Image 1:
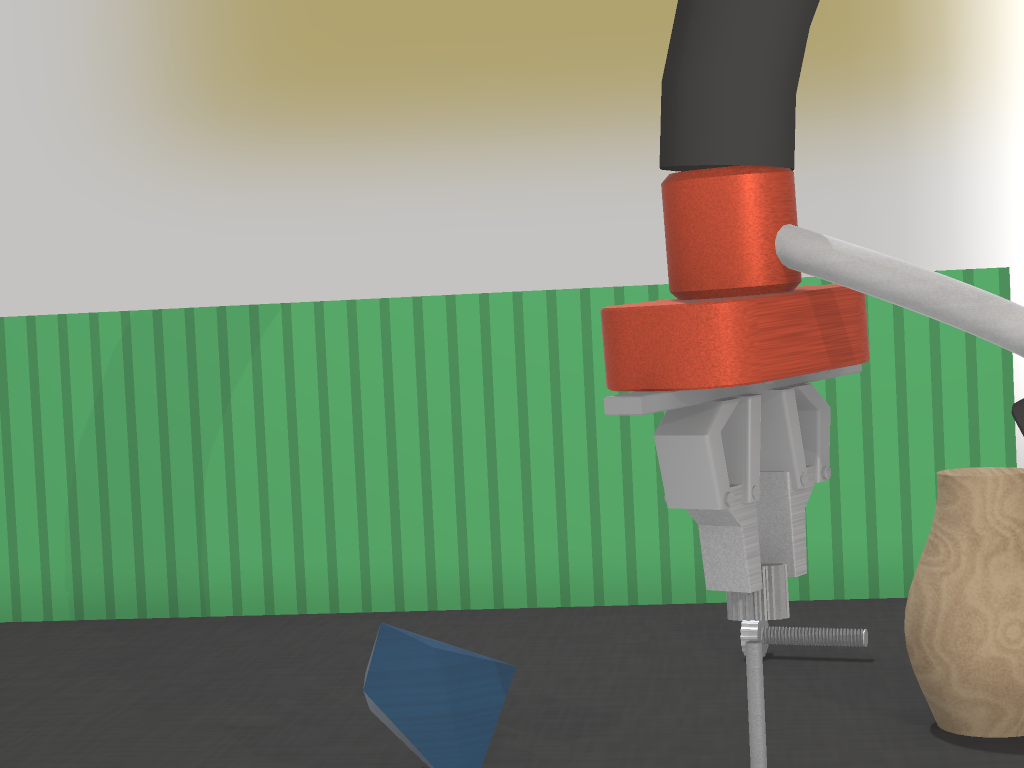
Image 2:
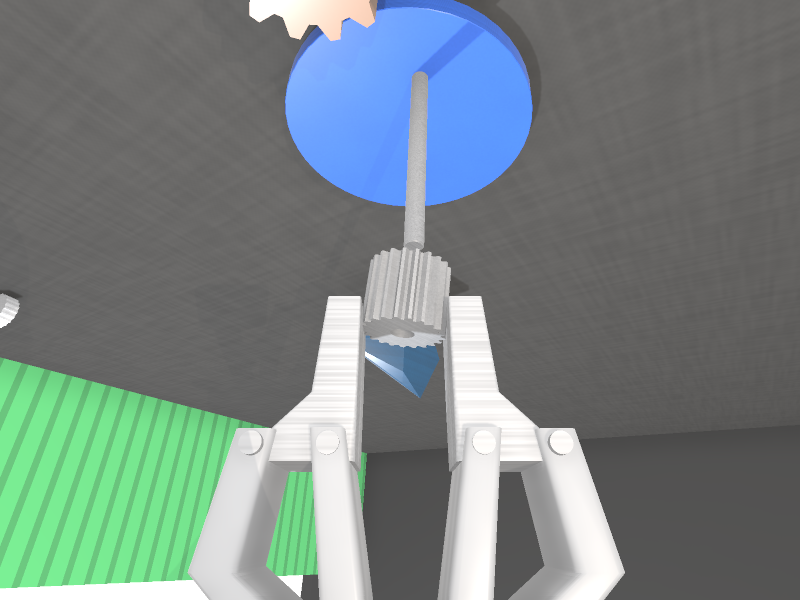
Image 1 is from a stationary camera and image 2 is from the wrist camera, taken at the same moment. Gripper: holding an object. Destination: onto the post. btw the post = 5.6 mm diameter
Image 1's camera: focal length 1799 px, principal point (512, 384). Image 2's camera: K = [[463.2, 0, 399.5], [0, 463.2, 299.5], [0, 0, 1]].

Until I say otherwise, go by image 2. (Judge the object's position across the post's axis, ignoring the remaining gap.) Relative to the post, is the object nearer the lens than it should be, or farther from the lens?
Nearer
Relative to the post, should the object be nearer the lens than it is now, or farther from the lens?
Farther
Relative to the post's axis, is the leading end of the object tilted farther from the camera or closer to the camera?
Closer
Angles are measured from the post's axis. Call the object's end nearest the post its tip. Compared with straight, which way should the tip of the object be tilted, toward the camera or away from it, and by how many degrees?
Away from the camera, 3.1°
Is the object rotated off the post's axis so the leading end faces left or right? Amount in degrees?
Right, 4.2 degrees
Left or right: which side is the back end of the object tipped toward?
Left
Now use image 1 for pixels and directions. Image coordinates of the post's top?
(753, 641)
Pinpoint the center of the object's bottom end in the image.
(758, 618)
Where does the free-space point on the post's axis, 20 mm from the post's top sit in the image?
(751, 584)
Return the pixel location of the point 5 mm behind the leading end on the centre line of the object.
(757, 603)
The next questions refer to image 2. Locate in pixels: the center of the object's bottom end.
(410, 268)
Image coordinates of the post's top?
(413, 246)
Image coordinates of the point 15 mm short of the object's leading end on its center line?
(404, 321)
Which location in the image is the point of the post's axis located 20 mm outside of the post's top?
(411, 312)
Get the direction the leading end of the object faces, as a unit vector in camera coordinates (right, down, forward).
[0.12, -0.91, 0.40]
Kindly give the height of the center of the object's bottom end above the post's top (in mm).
8 mm
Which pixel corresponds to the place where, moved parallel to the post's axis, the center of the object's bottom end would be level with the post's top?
(411, 242)
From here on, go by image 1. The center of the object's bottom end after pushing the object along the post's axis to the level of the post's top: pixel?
(759, 641)
